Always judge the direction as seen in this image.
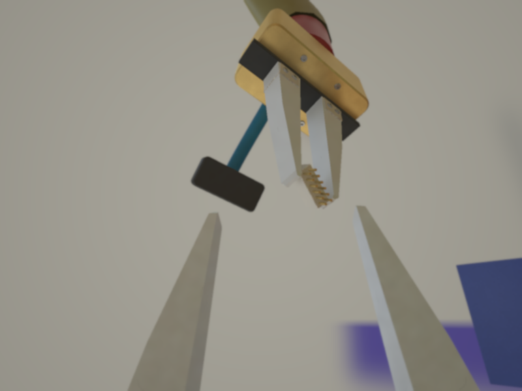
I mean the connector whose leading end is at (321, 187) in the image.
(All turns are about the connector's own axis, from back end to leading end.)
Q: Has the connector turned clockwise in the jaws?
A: yes

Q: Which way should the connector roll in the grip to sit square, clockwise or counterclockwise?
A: counterclockwise
